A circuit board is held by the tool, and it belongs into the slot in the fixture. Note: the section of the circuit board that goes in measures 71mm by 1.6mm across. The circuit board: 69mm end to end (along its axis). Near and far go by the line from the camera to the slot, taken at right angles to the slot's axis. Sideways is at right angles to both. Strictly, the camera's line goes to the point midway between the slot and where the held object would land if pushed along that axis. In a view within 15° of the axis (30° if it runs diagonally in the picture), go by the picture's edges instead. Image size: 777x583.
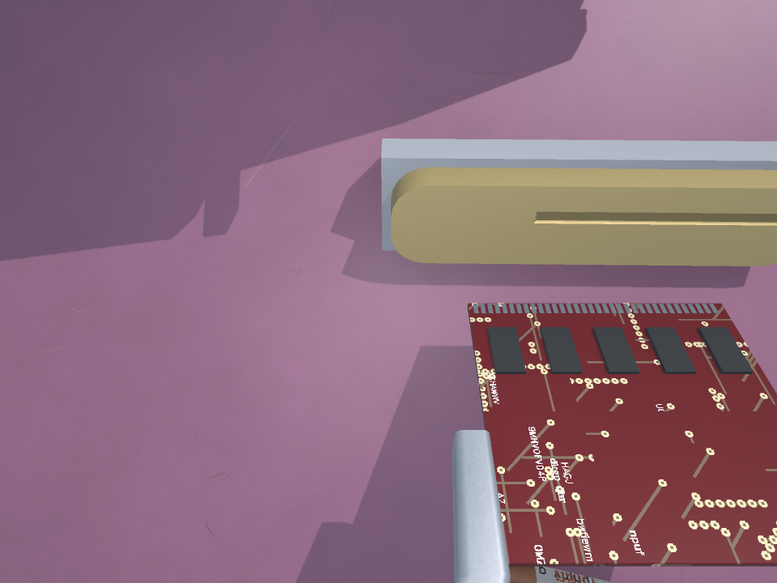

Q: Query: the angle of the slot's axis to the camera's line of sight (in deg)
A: 44°
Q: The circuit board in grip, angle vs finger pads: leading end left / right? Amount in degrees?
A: 0°
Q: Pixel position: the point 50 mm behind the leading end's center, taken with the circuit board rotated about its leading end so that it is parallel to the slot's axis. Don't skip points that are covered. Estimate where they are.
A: (653, 470)
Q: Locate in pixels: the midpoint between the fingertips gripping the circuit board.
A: (644, 444)
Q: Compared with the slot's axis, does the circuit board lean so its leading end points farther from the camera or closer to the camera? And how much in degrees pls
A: Closer, 1°
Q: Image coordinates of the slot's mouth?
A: (668, 218)
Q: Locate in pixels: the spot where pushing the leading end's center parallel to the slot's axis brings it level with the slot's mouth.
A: (581, 270)
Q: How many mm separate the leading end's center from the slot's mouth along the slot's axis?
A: 14.4 mm
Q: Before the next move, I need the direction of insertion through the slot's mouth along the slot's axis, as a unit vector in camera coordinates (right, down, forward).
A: [0.01, -0.70, 0.72]
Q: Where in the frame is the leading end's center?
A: (593, 304)
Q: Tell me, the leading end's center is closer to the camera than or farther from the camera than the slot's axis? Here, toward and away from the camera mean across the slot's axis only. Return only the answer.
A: Farther
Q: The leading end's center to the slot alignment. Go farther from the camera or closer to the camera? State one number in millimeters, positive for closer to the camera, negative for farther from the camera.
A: 5.5
